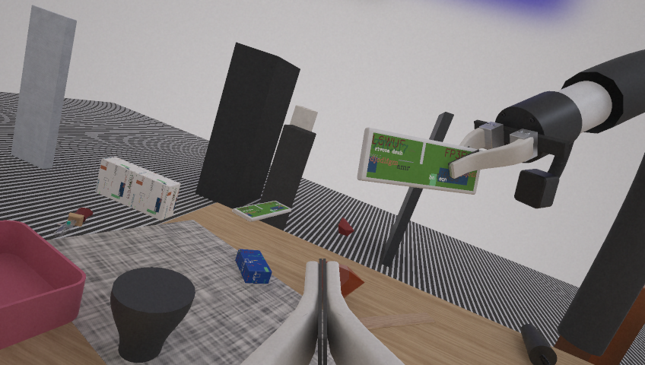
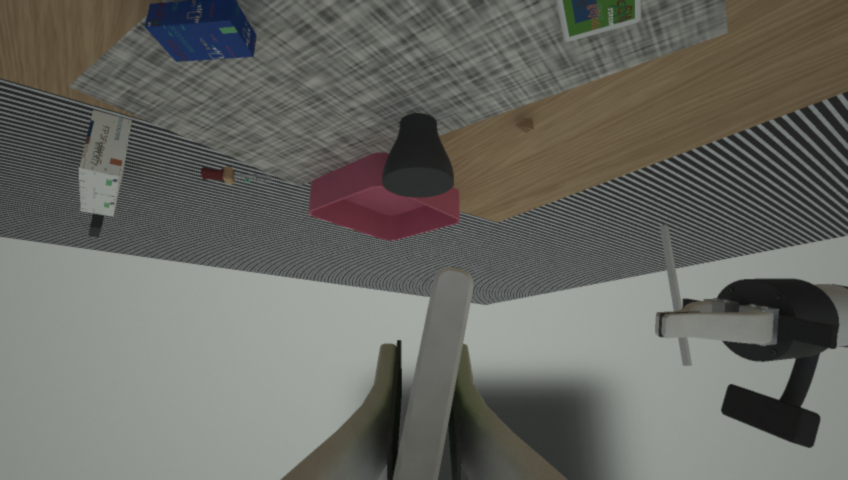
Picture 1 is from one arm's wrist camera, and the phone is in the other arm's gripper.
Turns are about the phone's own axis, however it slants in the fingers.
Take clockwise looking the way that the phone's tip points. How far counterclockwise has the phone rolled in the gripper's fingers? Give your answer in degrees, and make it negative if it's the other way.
-12
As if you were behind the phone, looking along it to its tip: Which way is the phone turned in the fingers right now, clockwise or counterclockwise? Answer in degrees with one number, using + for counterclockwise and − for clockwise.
-12
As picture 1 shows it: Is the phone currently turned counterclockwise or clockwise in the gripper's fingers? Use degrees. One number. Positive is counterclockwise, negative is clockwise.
12
